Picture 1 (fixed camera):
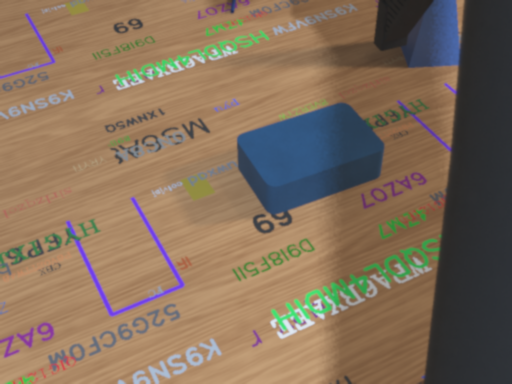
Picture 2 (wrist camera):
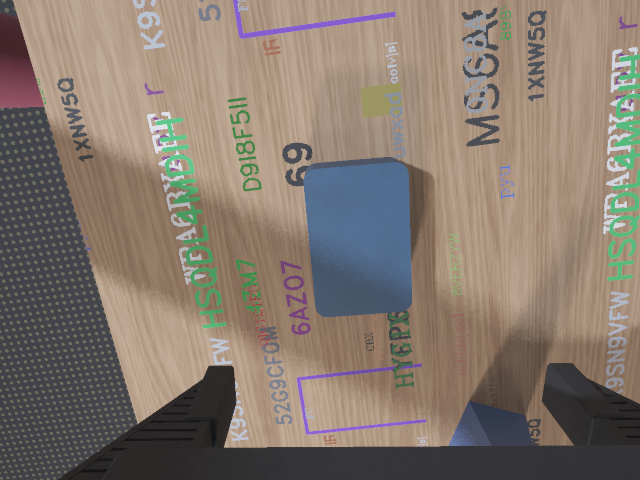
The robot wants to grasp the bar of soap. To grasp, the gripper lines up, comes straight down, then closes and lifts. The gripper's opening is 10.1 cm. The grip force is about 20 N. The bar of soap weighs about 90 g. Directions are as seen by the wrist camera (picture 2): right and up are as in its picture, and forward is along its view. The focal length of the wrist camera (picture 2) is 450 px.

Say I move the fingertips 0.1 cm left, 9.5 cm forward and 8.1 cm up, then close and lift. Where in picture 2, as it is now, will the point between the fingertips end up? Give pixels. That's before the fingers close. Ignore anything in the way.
(360, 177)

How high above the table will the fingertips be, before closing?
1.4 cm

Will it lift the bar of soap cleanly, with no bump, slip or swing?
Yes
